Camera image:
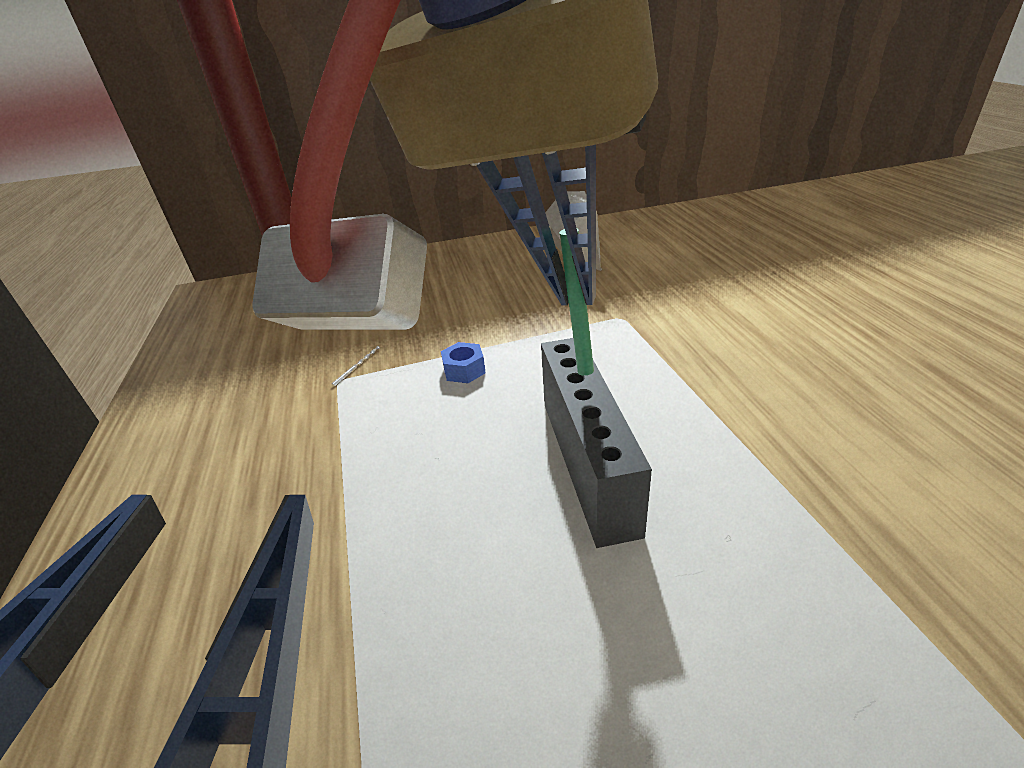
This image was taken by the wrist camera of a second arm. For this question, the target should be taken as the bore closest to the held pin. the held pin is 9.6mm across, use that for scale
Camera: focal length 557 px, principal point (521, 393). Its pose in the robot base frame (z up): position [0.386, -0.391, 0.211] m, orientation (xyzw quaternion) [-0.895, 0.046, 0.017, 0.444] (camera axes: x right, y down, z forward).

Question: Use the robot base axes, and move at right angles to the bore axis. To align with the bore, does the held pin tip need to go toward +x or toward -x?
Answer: -x

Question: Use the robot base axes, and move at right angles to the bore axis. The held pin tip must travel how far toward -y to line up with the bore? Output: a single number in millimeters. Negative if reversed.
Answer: 3.4

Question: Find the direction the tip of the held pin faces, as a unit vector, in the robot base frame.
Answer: [0.09, -0.05, -0.99]

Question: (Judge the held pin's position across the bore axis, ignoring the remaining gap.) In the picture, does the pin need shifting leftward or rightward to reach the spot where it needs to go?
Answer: It needs shifting leftward.

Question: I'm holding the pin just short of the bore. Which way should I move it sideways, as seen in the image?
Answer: Left.

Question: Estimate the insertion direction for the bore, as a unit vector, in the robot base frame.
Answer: [0.00, 0.00, -1.00]

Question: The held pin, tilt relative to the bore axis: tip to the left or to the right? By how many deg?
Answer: Right, 6°

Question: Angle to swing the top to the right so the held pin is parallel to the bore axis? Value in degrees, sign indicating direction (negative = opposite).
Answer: 6

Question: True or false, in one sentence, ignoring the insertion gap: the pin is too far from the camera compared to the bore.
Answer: True, it is too far from the camera.

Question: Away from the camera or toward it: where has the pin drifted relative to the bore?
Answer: Away from it

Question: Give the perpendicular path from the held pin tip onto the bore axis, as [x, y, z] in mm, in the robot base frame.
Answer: [-2.1, -3.4, 0.0]

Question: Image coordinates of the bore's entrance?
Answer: (583, 394)

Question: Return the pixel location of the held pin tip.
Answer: (585, 371)

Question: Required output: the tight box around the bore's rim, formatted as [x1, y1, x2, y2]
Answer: [575, 389, 591, 399]

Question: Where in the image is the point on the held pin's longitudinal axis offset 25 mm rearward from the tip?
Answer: (581, 333)

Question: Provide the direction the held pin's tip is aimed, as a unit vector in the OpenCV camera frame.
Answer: [0.17, 0.81, 0.56]

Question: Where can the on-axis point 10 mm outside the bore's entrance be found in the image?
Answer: (583, 380)

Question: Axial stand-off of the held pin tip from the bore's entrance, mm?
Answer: 14.4 mm

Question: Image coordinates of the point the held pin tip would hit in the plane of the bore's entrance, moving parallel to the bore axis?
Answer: (585, 390)

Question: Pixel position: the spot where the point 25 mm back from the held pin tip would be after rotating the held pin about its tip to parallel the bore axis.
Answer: (585, 334)

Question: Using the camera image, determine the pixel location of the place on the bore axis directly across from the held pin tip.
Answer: (583, 374)
